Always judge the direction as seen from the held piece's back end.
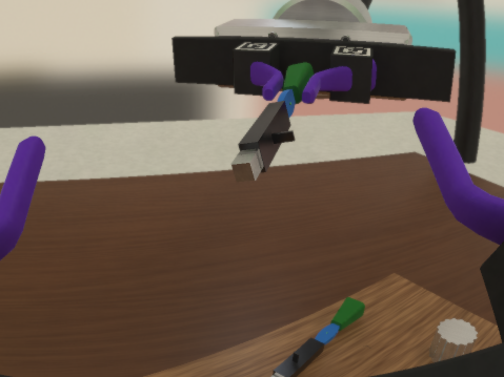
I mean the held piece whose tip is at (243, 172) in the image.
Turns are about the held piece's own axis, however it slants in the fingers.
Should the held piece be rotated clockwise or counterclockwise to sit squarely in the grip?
Counterclockwise
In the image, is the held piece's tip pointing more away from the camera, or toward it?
Toward
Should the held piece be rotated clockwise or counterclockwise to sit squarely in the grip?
Counterclockwise
